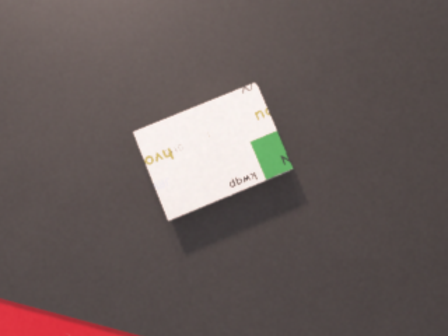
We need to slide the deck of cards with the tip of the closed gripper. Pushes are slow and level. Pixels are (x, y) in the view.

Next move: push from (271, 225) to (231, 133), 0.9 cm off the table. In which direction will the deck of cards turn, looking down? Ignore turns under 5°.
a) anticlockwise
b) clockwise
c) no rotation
a
